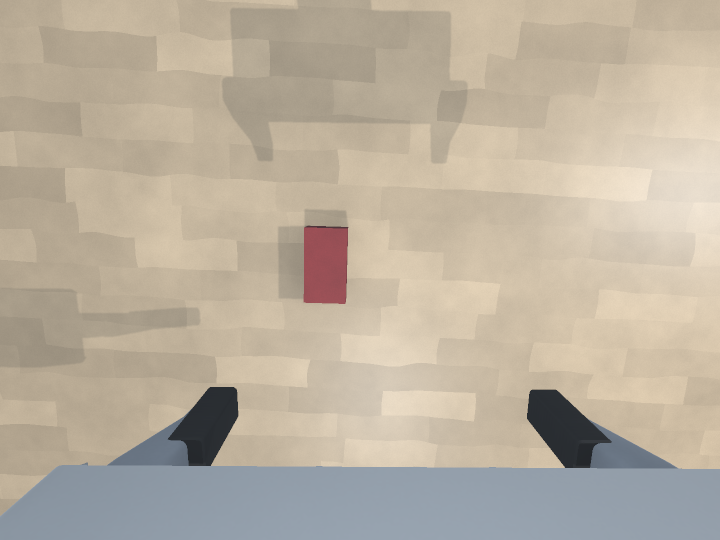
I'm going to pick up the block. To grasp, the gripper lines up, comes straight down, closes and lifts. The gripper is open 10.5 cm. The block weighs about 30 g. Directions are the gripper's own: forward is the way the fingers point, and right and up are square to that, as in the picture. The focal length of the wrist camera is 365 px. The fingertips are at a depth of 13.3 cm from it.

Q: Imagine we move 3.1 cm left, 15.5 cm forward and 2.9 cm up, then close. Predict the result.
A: It's held firmly, and lifts cleanly.

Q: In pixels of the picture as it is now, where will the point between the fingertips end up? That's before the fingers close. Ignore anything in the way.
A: (329, 258)

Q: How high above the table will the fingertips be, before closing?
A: 0.4 cm

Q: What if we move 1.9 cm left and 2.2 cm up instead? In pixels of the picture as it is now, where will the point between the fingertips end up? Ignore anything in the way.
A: (331, 346)

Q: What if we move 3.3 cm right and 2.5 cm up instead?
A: (478, 339)

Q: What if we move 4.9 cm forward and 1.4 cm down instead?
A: (375, 376)

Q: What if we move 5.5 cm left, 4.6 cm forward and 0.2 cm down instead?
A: (264, 354)
